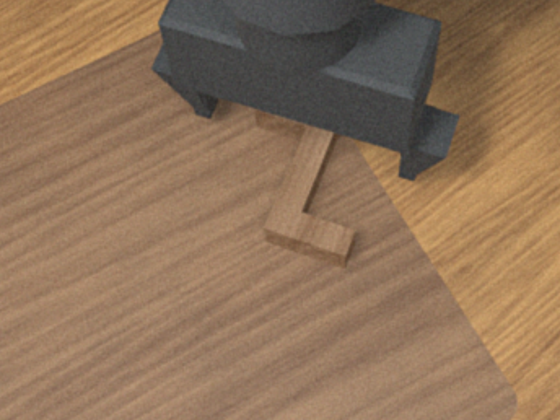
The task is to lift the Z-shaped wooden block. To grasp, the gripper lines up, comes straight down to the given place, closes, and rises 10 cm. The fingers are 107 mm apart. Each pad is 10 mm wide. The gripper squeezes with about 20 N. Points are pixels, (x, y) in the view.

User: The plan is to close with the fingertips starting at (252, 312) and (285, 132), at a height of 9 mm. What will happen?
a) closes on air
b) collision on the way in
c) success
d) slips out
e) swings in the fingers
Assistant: b
